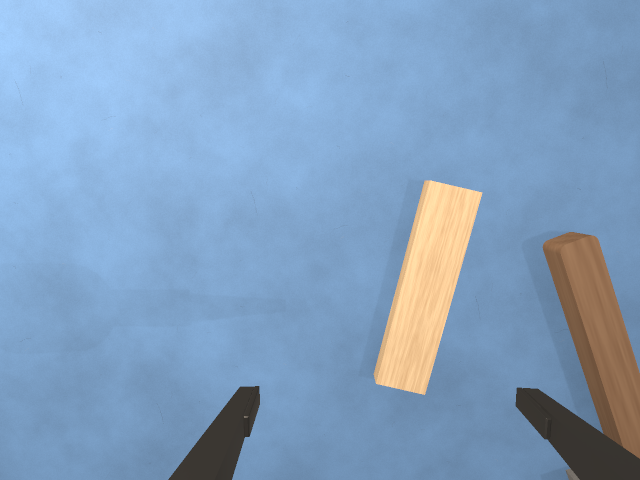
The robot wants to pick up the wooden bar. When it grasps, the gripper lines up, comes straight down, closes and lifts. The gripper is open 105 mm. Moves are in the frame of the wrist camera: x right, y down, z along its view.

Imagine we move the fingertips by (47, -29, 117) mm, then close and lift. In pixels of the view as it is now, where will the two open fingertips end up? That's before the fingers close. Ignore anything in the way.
(350, 289) and (497, 289)

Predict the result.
It's held firmly, and lifts cleanly.

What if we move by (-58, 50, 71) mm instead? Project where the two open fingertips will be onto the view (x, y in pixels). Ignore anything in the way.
(181, 430) and (356, 431)

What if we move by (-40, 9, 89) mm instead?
(220, 353) and (383, 354)
